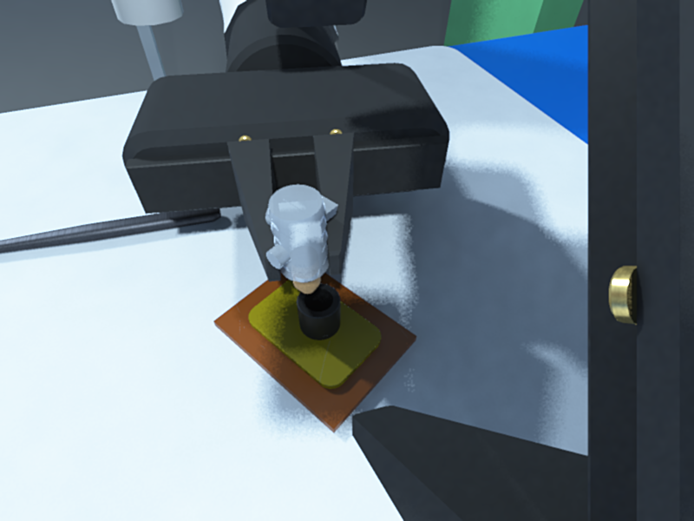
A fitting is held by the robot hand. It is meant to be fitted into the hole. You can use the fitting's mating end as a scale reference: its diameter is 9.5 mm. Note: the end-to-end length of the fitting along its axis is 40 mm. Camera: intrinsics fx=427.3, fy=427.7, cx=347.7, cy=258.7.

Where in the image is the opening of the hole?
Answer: (318, 299)

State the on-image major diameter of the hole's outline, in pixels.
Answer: 29 px

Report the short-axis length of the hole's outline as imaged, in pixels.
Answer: 23 px

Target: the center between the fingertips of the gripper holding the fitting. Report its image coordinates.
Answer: (304, 267)

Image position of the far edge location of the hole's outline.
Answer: (317, 288)

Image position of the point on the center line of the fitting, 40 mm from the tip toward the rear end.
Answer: (295, 202)

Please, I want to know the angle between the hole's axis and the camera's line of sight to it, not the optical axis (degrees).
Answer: 37°

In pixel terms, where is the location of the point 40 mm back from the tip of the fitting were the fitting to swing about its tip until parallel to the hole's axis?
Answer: (300, 200)

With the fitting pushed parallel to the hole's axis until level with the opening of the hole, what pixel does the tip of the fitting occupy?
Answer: (309, 301)

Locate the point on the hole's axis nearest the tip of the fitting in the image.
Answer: (317, 285)

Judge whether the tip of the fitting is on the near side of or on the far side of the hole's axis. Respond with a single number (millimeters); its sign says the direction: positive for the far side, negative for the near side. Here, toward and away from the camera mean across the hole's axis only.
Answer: 0

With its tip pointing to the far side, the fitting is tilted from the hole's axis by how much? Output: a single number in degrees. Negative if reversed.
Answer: +1

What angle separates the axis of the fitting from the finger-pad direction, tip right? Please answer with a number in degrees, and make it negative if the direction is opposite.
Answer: +1
